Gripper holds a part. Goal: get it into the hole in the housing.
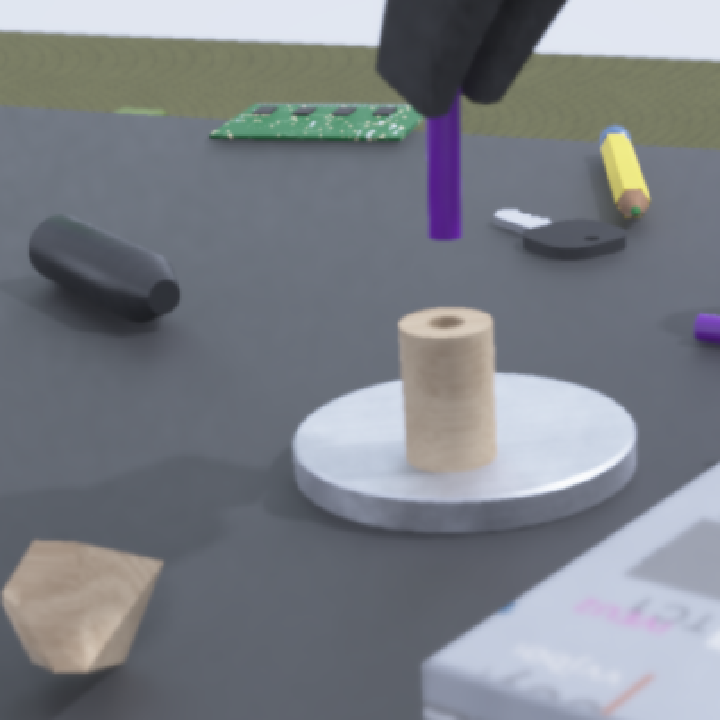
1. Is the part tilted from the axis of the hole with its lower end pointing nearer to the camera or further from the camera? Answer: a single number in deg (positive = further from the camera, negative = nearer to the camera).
1.3
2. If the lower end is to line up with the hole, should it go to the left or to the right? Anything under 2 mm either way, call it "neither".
neither
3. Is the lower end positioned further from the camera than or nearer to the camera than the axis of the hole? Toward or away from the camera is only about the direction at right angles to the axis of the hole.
further
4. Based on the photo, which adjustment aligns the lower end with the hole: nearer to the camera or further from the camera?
nearer
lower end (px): (444, 236)
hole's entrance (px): (445, 322)
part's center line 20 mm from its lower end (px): (443, 125)
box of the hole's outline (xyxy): [426, 316, 465, 328]
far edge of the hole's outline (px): (445, 316)
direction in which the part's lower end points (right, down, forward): [0.01, 0.94, 0.34]
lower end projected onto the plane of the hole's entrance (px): (448, 317)
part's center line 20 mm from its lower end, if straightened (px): (439, 124)
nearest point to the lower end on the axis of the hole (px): (442, 240)
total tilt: 2.1°
